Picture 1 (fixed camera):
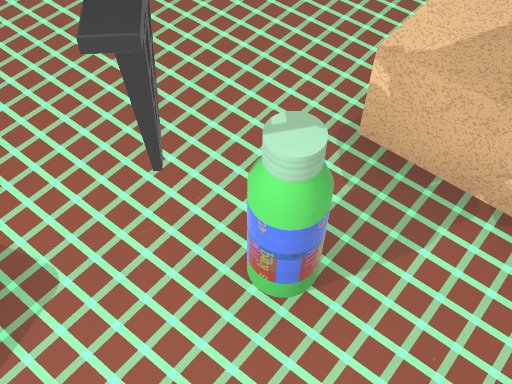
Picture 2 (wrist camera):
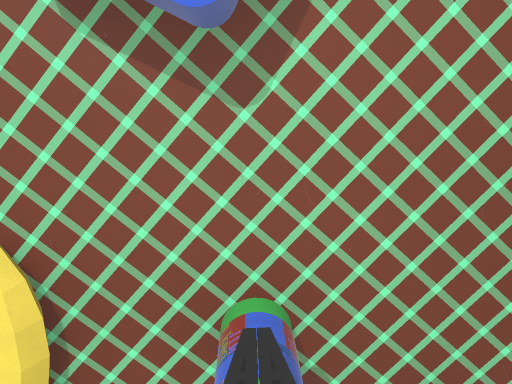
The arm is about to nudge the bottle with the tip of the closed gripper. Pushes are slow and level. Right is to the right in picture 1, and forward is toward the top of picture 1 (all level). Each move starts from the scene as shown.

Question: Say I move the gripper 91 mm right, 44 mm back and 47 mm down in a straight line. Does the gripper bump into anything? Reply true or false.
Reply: false

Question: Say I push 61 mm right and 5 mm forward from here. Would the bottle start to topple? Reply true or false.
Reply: true
